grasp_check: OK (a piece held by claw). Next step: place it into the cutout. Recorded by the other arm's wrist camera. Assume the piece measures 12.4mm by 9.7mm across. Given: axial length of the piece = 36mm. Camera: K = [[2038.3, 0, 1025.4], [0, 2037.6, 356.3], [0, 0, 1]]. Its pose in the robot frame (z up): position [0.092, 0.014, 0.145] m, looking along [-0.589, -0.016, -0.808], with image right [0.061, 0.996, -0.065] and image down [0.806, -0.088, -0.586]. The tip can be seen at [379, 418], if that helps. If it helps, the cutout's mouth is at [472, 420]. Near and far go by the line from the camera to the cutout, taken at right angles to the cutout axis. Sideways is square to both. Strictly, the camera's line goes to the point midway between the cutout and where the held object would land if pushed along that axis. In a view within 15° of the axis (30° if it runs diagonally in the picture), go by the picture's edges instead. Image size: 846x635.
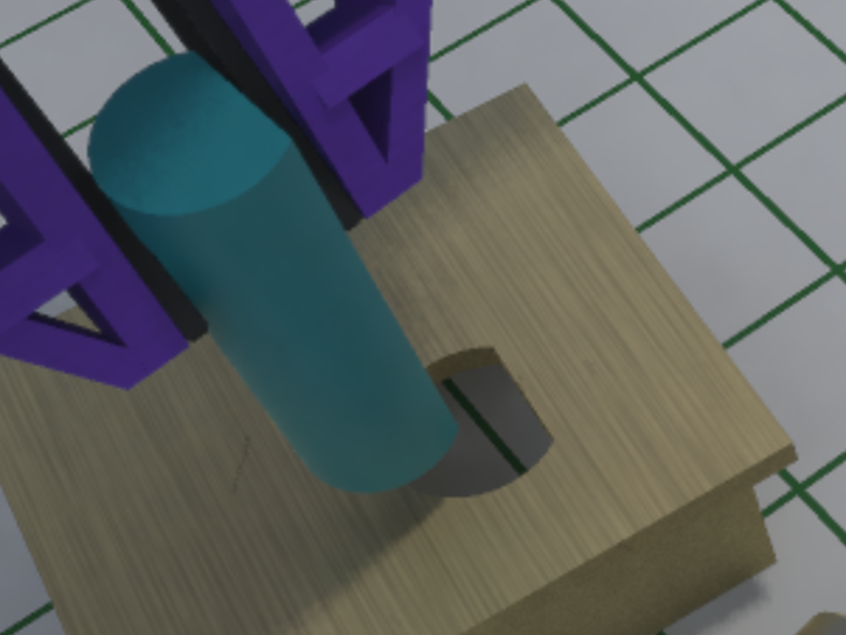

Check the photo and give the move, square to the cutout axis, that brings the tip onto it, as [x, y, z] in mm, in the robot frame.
[-3.0, 5.1, 0.0]
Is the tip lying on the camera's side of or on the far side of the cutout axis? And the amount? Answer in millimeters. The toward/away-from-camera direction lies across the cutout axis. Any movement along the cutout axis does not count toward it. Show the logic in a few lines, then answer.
Tip at [379, 418], cutout at [472, 420]
Gap along the axis ≈ 5.5 mm
Pushed straight in, it lands at [402, 458]
Its miss has a component of 2.7 px towards the camera
Scale that way ≈ 10.2 px/mm
Offset = 2.7 / 10.2 = 0.3 mm
So: Camera's side, 0.3 mm
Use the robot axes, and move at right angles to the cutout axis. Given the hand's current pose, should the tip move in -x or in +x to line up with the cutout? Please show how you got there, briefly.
Move right ≈ 5.9 mm, along [-0.47, 0.88, 0.00]
Move away from the camera ≈ 0.3 mm, along [-0.88, -0.47, 0.00]
x: 5.9 × -0.47 + 0.3 × -0.88 = -3.0 mm
So: -x
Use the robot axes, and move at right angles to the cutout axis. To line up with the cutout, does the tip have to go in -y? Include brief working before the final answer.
Move right ≈ 5.9 mm, along [-0.47, 0.88, 0.00]
Move away from the camera ≈ 0.3 mm, along [-0.88, -0.47, 0.00]
y: 5.9 × 0.88 + 0.3 × -0.47 = 5.1 mm
So: No
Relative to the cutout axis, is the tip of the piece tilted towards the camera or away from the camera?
Away
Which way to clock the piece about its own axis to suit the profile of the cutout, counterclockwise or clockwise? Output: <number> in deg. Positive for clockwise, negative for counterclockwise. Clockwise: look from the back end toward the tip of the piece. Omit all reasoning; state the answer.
13
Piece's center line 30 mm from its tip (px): [227, 183]
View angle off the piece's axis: 35°
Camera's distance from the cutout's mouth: 16.3 cm
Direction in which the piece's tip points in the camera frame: [0.04, 0.51, 0.86]
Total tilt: 5°
